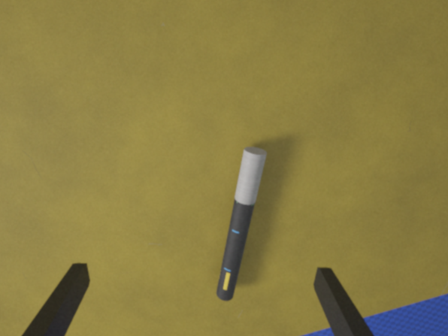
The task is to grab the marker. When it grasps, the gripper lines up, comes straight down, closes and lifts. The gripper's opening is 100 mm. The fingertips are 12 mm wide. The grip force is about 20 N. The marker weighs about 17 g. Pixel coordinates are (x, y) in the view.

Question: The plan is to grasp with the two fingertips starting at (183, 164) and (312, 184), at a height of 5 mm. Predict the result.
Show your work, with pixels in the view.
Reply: Way in: clear.
The fingers overlap it by 12 mm from their tips.
Width at the pads: 16 mm
Once gripped, the pads press on it head-on.
Weight: about 17 g
Center of mass: (238, 230), 49 mm horizontally from the middle of where it's gripped
The pads can hold that.
Answer: It's held firmly, and lifts cleanly.
